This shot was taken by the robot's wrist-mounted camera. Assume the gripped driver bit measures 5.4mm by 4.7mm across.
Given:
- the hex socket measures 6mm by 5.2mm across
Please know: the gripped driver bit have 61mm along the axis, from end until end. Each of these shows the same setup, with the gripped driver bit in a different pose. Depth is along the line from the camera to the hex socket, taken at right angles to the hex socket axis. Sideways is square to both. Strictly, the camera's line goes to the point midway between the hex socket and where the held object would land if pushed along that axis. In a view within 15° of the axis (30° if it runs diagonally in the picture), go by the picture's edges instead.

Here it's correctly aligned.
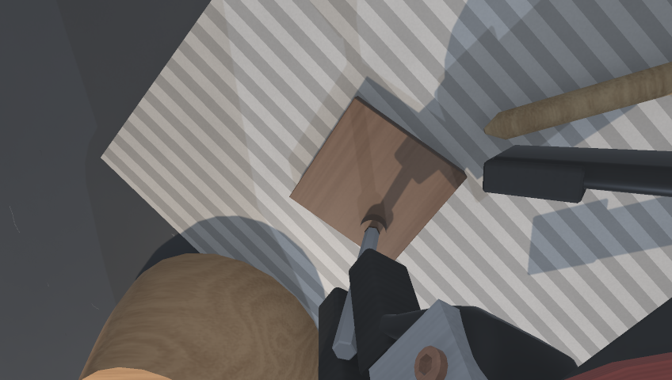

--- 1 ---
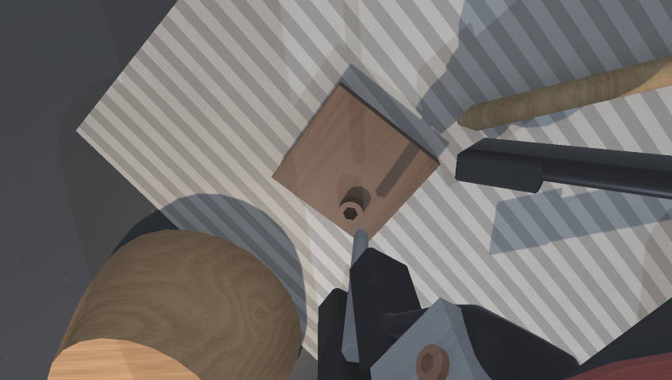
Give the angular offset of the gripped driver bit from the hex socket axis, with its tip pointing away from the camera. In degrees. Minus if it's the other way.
+3
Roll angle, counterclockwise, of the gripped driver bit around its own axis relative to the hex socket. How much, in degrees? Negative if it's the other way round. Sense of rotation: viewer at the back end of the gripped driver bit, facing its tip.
+4
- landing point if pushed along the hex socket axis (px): (362, 223)

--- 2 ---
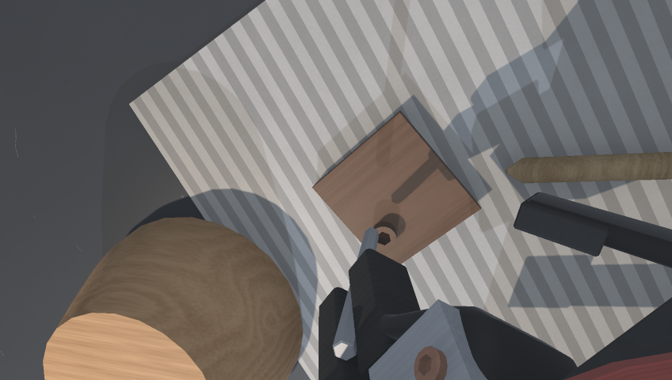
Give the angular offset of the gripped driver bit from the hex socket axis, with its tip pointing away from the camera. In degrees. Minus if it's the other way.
-2
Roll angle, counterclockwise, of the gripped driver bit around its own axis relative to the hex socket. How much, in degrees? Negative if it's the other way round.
-1
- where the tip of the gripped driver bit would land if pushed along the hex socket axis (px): (373, 224)

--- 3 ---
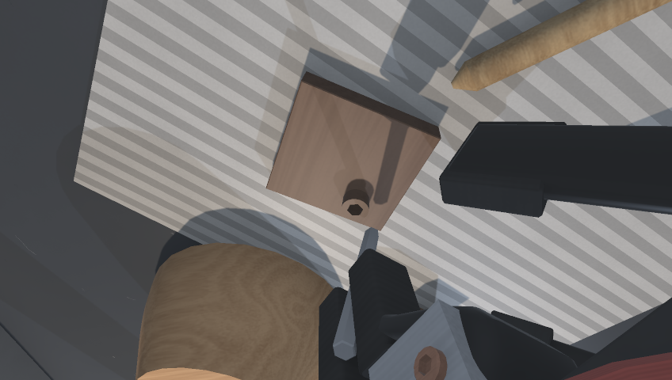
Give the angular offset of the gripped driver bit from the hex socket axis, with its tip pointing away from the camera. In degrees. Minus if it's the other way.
+18
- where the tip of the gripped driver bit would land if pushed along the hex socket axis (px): (372, 226)

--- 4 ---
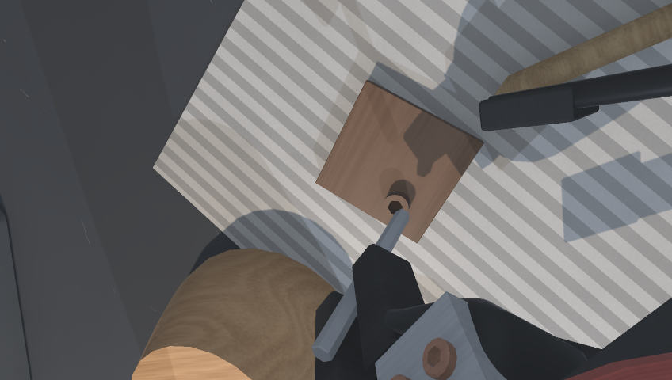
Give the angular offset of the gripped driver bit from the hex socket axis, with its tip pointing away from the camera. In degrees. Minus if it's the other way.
-17
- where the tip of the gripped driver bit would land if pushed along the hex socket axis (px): (406, 206)

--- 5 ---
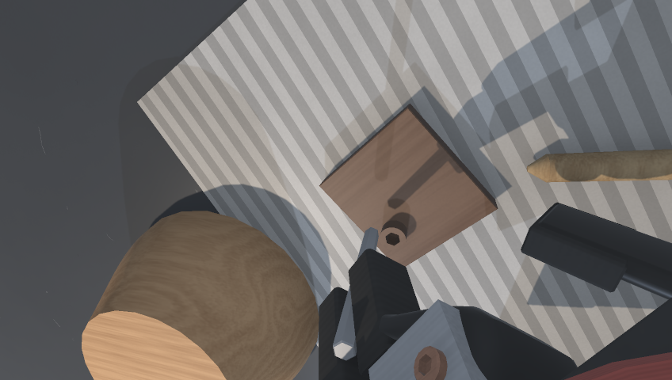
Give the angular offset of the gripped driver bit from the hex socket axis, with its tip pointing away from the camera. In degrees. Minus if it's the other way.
+6
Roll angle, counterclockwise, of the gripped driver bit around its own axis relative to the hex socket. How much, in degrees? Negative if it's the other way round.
-3
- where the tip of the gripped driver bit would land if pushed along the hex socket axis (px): (374, 226)
